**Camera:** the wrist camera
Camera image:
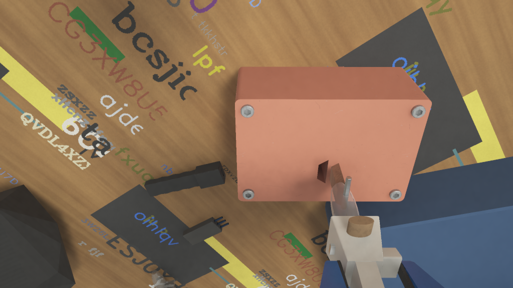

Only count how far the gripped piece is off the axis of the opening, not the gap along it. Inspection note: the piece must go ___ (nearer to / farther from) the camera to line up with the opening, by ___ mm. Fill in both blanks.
Nearer to, 2 mm
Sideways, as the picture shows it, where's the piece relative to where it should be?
Too far right
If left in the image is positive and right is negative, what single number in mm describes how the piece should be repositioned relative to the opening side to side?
+5 mm
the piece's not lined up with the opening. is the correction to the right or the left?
to the left
